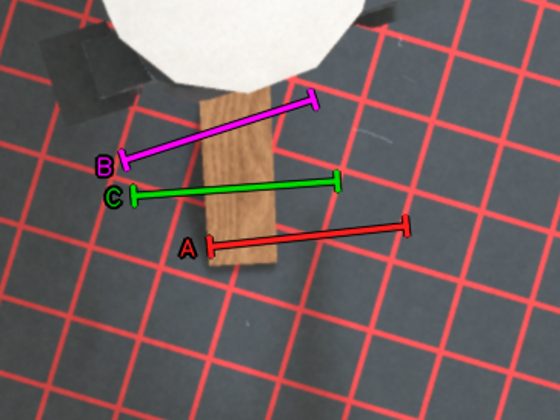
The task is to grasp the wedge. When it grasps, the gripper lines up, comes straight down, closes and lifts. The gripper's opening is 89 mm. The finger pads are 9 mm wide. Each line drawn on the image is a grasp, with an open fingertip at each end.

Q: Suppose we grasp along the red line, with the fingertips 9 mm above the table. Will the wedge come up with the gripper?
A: No.
